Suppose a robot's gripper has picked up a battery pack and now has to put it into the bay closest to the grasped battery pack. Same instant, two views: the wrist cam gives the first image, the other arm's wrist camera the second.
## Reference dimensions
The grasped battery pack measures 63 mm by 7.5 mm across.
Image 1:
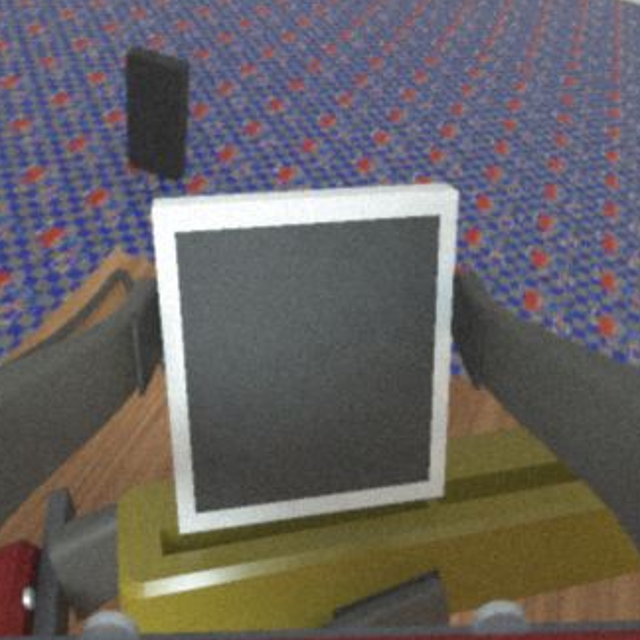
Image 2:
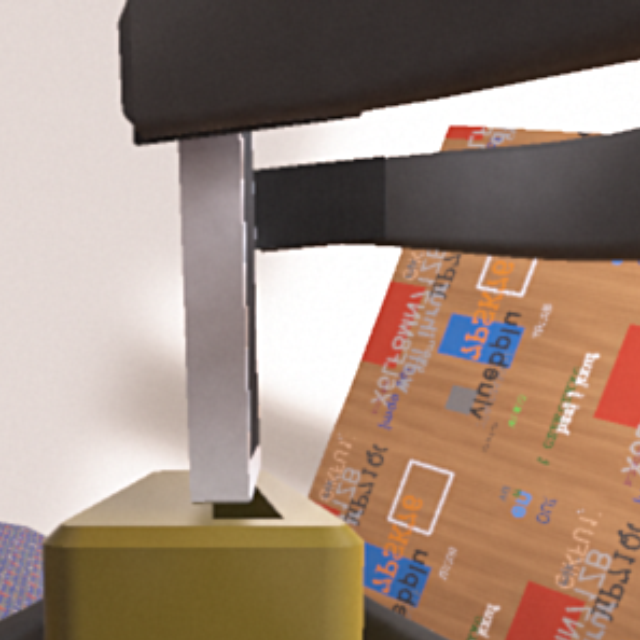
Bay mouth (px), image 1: [298, 518]
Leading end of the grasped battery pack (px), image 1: [313, 504]
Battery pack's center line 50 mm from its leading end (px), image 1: [310, 312]
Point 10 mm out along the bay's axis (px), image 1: [299, 483]
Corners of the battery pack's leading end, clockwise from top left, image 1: [179, 513], [433, 478], [443, 496], [180, 534]
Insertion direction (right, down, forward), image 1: [-0.03, 0.95, 0.32]
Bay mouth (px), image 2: [239, 497]
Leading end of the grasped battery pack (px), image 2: [234, 481]
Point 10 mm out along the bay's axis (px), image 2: [239, 435]
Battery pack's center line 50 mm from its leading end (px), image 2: [225, 164]
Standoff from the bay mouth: 2 mm
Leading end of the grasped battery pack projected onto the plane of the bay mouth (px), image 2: [234, 496]
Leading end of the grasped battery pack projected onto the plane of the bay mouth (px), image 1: [313, 513]
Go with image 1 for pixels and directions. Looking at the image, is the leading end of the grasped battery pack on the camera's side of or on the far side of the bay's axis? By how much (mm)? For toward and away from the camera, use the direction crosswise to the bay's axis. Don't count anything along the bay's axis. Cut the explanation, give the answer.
Far side, 2 mm
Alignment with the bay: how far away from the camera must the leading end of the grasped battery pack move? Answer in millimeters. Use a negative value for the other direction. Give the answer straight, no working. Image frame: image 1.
-2
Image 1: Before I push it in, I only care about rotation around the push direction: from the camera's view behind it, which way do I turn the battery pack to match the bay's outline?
Counterclockwise
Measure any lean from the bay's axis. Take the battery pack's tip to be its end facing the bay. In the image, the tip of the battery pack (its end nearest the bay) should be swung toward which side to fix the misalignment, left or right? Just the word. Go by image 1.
left
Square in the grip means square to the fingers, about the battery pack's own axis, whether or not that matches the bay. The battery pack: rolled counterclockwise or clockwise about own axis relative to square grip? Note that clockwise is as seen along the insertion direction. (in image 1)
Counterclockwise
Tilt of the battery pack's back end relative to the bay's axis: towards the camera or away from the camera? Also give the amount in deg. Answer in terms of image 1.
Away, 1°
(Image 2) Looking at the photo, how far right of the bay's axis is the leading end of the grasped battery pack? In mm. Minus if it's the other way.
-1
